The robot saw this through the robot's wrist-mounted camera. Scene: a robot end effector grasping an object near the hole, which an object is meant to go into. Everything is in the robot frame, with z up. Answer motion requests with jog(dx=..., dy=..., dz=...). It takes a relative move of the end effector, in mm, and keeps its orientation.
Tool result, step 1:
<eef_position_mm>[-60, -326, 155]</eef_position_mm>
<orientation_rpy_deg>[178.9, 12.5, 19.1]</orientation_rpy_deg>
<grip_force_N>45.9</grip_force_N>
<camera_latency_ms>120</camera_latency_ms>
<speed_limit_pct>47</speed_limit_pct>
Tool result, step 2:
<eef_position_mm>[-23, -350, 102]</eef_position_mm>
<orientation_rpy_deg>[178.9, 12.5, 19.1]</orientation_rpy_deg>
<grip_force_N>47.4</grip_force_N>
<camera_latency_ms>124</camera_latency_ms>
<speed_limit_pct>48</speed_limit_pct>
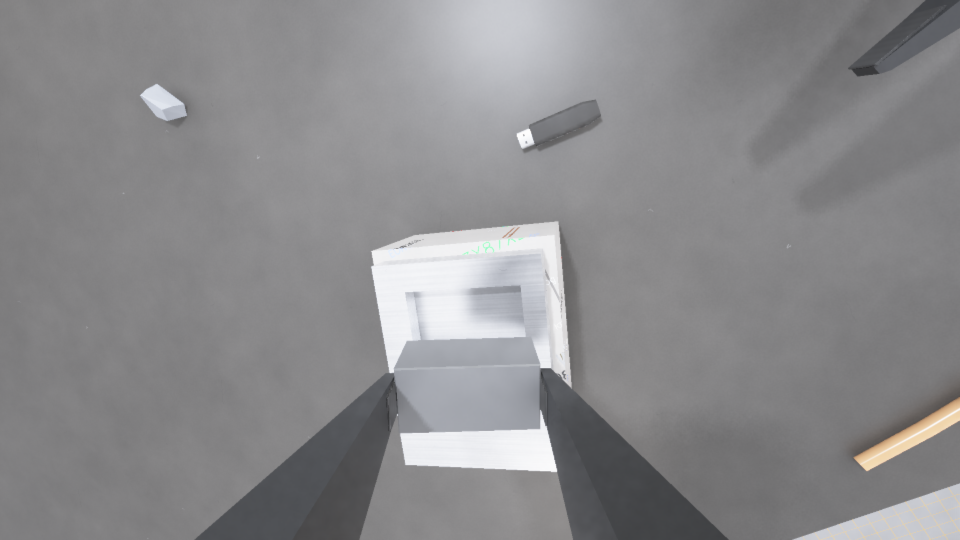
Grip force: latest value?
47.4 N

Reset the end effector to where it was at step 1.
jog(dx=-37, dy=24, dz=53)

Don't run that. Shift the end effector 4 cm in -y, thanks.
jog(dx=0, dy=-40, dz=0)
